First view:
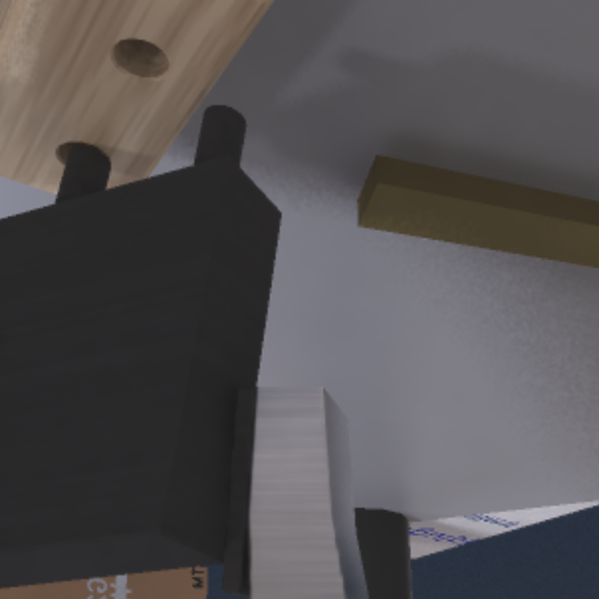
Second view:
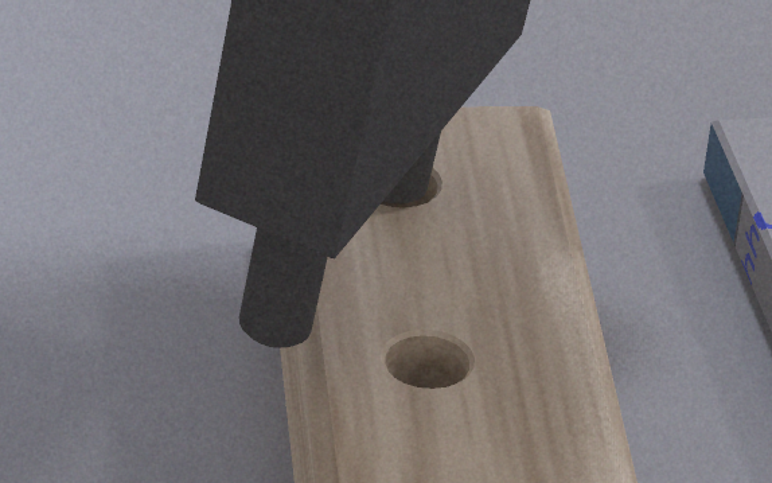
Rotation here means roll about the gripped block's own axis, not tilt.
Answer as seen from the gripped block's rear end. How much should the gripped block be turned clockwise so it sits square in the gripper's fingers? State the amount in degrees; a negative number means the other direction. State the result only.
19

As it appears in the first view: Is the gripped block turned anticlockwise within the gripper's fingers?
Yes
